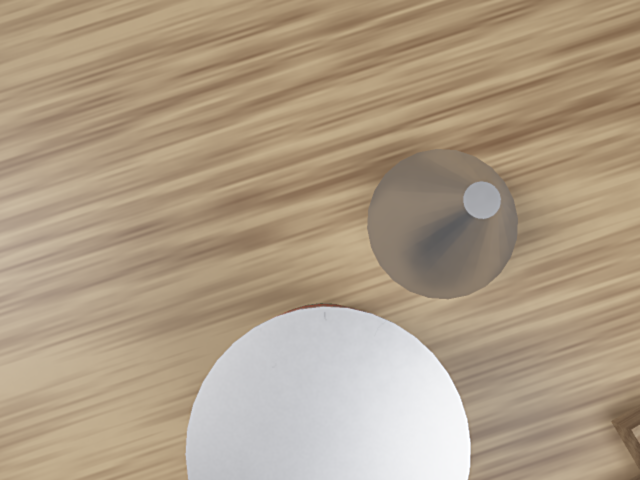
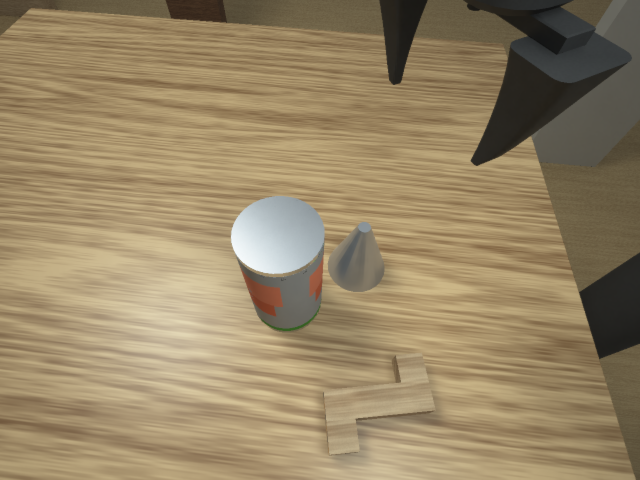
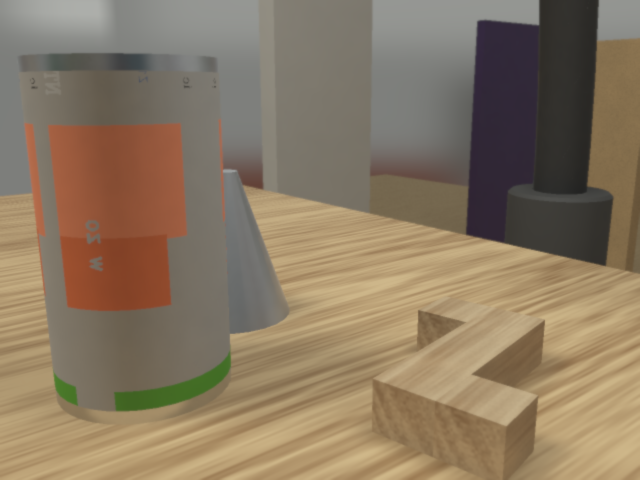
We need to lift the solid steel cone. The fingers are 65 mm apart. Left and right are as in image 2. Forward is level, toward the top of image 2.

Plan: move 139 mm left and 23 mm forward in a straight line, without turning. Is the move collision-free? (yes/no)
yes
